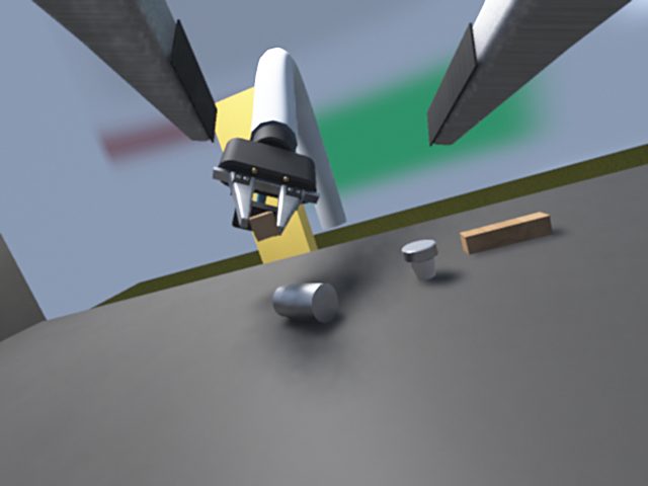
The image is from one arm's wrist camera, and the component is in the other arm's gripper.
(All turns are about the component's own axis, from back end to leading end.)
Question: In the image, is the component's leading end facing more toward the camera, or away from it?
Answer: toward

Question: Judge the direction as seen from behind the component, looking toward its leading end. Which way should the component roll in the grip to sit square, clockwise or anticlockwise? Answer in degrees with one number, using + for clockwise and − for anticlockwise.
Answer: -32

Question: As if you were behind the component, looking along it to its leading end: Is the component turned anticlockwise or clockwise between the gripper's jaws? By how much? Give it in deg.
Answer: clockwise, 32°
